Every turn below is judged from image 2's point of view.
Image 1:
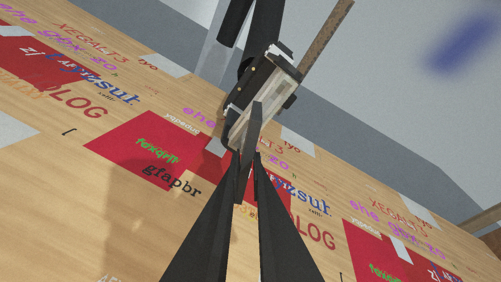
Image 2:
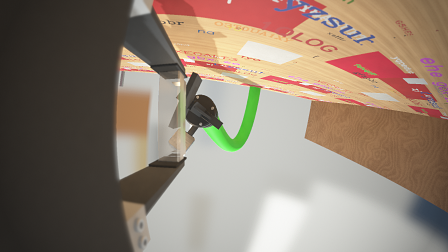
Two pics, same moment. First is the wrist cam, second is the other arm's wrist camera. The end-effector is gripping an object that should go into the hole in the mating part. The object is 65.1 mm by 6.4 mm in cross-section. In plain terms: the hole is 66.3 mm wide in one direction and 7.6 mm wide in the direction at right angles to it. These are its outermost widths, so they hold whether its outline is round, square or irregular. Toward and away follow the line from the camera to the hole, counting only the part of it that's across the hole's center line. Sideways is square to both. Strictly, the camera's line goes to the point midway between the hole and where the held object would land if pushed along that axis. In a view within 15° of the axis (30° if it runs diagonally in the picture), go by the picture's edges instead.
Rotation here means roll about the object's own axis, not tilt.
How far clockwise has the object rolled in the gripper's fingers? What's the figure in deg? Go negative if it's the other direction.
-12
